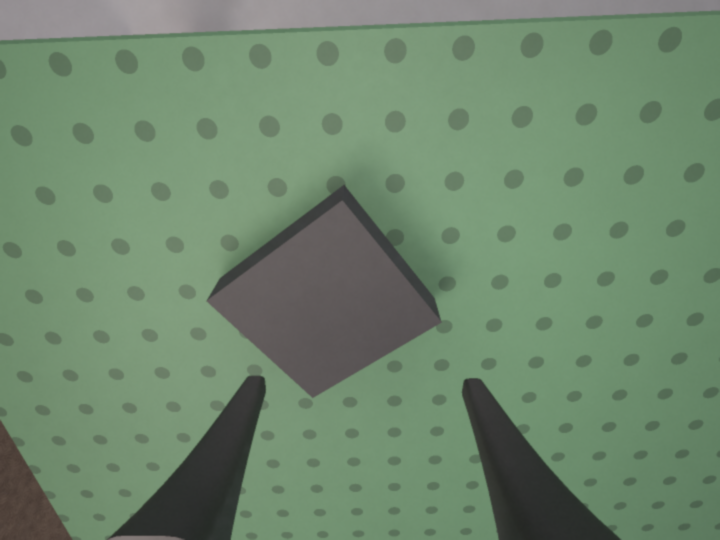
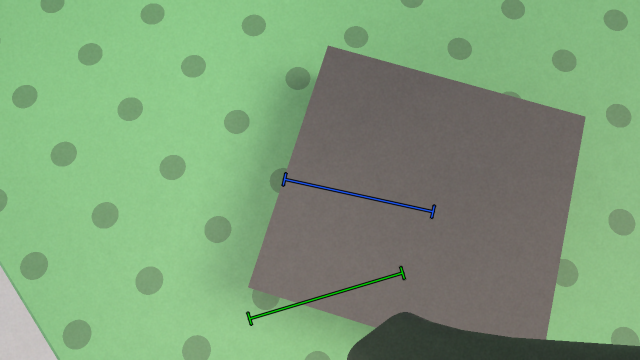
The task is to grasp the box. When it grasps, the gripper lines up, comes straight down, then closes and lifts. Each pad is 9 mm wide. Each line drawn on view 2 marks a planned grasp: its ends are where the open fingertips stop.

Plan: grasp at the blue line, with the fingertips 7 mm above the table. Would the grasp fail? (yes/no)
yes
